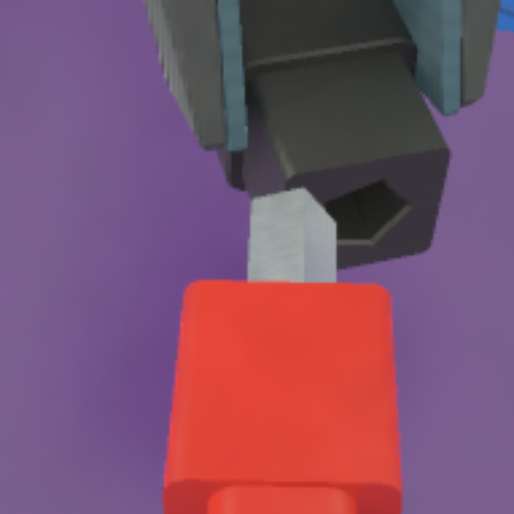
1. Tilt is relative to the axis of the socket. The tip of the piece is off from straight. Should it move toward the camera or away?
toward

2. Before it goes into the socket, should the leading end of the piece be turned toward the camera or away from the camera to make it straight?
toward

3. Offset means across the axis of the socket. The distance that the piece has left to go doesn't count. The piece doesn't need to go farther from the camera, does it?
Yes, it does.

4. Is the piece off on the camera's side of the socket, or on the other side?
the camera's side

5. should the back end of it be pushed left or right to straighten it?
right

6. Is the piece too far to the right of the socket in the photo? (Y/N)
N

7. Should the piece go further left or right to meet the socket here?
right

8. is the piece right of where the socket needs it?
no
